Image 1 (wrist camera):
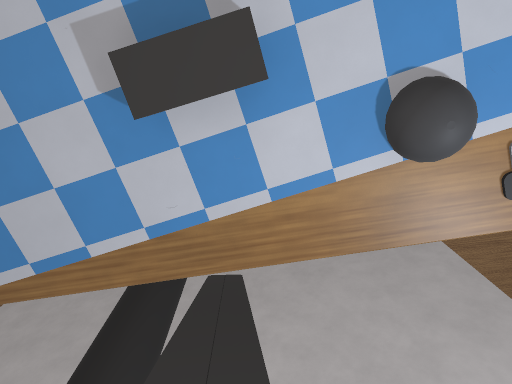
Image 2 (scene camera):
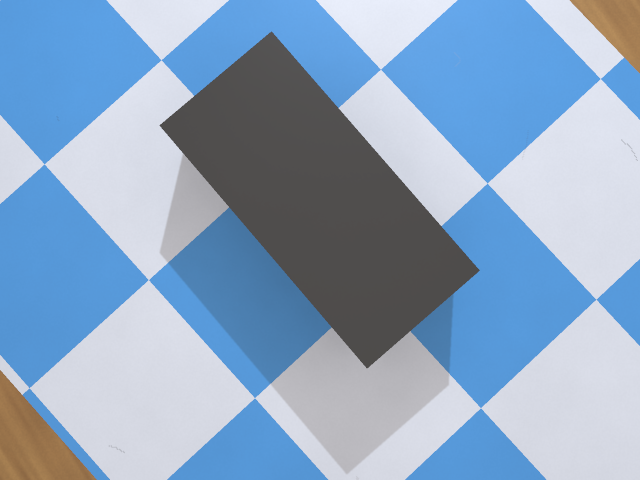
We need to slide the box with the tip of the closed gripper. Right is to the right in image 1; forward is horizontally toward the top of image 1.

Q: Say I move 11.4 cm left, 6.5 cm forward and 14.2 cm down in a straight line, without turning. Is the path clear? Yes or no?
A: Yes
